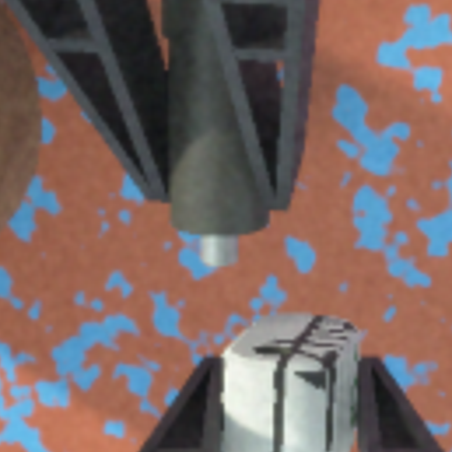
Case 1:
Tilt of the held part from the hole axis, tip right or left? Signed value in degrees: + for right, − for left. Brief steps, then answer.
Tip at (219, 260)
20 mm back along its center line: (219, 106)
If it were straight, that would be at (224, 103)
The difference has a component of 4.2 px left
At about 8.06 px/mm, that's 4.2 / 8.06 = 0.5 mm
Its tail end leans asin(0.5 / 20) = 1° that way, so its tip points right
Final answer: +1
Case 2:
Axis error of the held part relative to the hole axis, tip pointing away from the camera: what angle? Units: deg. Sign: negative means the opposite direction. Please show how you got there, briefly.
If it were straight, the held part would be seen about 78° from end-on
It's seen about 72° from end-on
Its tail end leans 78 - 72 = 6° closer to the camera, so its tip points farther from the camera
Final answer: +6
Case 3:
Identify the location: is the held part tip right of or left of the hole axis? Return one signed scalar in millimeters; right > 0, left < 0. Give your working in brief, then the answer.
Tip at (219, 260), hole at (272, 350)
Gap along the axis ≈ 10.8 mm
Pushed straight in, it lands at (217, 342)
Its miss has a component of 55.5 px left
Scale that way ≈ 7.82 px/mm
Offset = 55.5 / 7.82 = 7.1 mm
Final answer: -7.1
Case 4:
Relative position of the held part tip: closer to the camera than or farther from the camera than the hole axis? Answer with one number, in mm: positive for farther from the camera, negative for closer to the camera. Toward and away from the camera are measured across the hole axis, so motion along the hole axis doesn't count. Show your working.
Tip at (219, 260), hole at (272, 350)
Gap along the axis ≈ 10.8 mm
Pushed straight in, it lands at (217, 342)
Its miss has a component of 6.7 px farther from the camera
Scale that way ≈ 2.02 px/mm
Offset = 6.7 / 2.02 = 3.3 mm
Final answer: +3.3
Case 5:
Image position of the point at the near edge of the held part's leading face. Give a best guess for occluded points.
(219, 266)
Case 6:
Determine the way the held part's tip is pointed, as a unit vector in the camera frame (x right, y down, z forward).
[-0.01, 0.95, 0.30]
